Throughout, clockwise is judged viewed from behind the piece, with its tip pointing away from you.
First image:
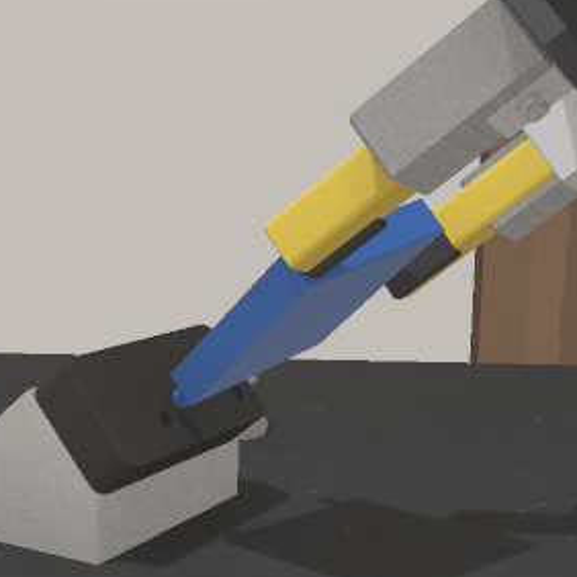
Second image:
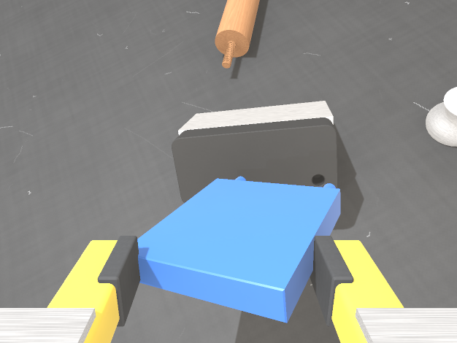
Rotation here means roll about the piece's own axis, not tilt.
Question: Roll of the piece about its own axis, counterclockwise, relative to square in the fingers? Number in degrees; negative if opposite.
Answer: 8

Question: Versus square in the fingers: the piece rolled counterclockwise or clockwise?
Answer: counterclockwise

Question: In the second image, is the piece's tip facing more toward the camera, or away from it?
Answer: away
